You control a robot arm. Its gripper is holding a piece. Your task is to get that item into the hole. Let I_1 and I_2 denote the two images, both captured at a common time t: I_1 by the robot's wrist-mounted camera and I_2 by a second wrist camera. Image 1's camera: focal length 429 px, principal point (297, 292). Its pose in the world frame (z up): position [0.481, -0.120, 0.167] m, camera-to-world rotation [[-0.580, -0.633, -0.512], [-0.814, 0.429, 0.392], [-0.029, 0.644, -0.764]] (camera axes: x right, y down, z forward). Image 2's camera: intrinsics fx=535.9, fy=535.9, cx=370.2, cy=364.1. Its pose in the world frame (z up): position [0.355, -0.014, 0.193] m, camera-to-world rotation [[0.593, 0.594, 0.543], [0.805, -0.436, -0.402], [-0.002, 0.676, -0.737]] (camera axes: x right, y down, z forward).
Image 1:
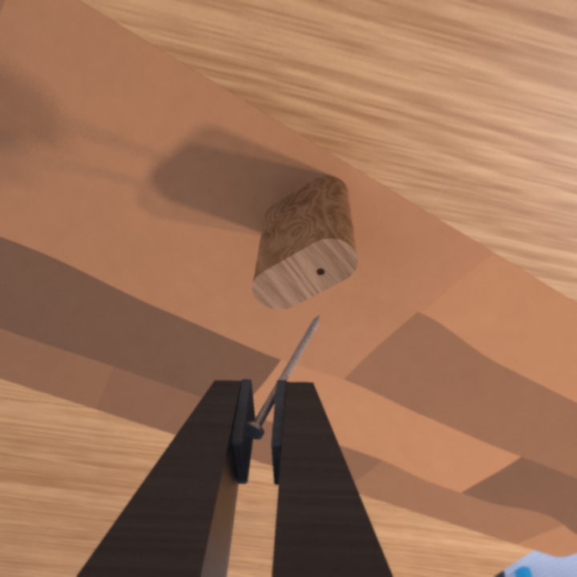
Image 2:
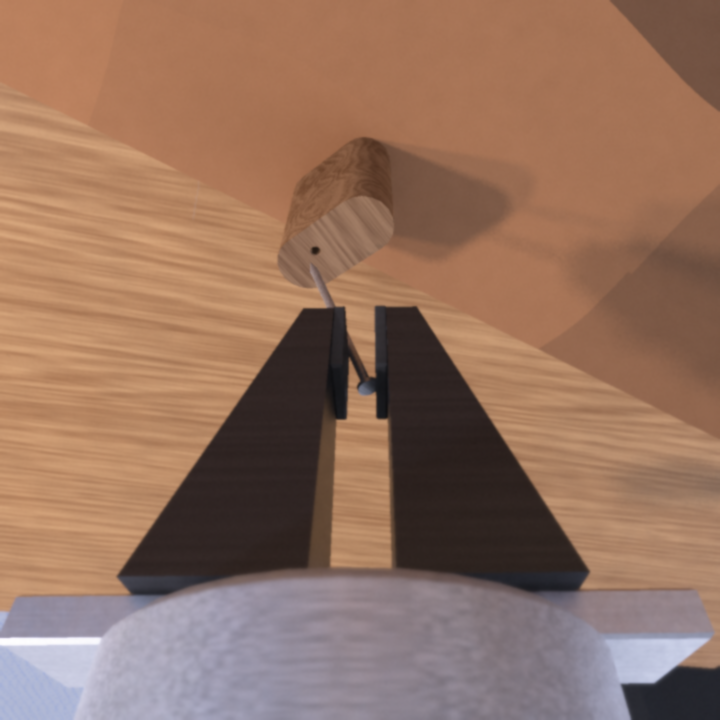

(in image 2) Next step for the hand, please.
Swing the piece's rear end 20° left, pivoting on its tip. Move the piece 1 mm right and 5 mm farther from the camera. Then slide it straight in.
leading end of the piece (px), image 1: (319, 315)
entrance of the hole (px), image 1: (320, 272)
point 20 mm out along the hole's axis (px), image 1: (321, 314)
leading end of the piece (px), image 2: (310, 263)
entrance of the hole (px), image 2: (315, 251)
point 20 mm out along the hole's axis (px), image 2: (309, 291)
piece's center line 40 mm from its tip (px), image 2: (360, 369)
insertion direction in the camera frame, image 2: [0.00, -0.68, 0.74]
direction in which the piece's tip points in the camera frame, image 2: [-0.34, -0.69, 0.64]
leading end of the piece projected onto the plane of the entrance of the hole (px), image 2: (315, 235)
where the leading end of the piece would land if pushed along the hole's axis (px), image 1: (318, 284)
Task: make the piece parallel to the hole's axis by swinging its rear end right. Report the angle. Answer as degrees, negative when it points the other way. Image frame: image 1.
+20
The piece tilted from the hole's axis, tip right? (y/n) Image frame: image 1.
yes
